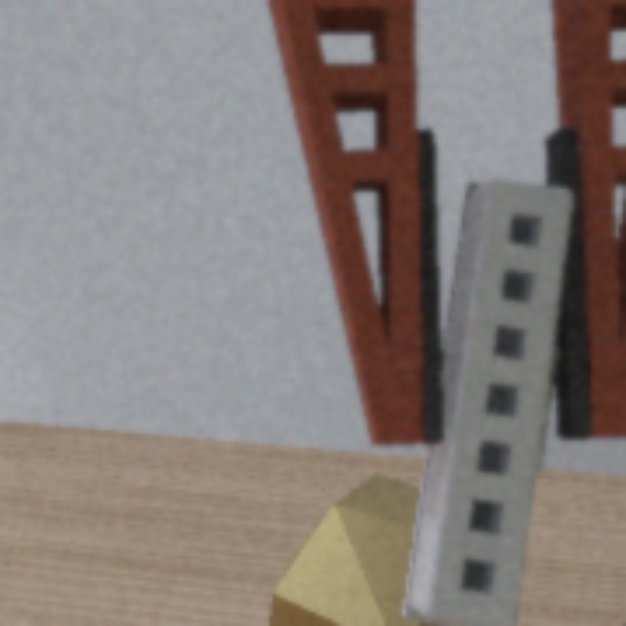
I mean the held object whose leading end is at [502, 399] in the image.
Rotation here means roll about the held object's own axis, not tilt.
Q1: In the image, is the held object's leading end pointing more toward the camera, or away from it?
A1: toward
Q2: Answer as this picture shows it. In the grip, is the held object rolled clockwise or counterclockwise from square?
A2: clockwise
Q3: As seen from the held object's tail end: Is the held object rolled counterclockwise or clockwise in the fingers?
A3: counterclockwise
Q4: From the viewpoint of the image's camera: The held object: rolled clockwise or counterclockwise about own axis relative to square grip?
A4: clockwise
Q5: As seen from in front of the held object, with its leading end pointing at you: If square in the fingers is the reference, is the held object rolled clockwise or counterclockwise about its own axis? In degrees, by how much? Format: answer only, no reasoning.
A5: 10° clockwise
